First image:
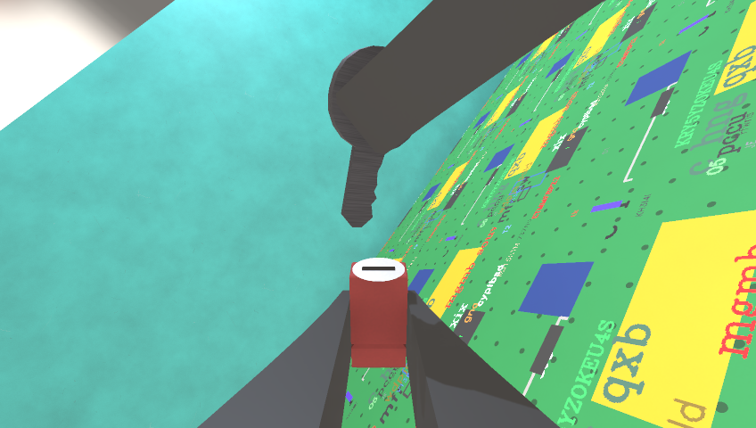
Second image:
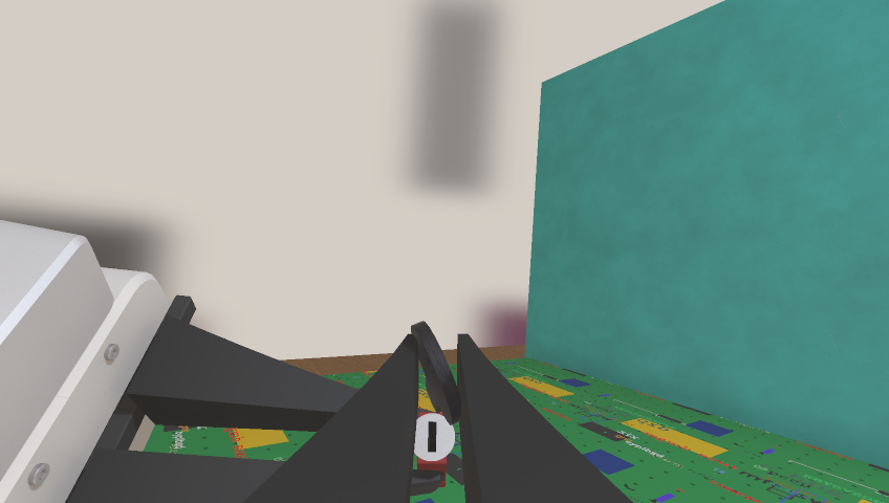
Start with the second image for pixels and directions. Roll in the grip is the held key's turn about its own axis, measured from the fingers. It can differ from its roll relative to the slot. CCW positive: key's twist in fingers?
+24°
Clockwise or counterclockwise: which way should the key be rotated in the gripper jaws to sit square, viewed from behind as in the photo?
Clockwise
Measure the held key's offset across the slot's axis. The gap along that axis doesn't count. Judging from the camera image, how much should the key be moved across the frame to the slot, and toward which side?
0.9 mm toward the left
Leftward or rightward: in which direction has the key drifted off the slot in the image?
Rightward
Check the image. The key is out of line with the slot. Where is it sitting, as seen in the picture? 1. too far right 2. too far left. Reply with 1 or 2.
1
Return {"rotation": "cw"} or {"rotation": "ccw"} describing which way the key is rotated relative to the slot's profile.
{"rotation": "ccw"}
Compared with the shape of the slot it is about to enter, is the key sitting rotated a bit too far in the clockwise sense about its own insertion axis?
No
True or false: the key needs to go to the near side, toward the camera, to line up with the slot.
True
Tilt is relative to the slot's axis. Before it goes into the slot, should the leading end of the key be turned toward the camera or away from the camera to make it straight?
toward
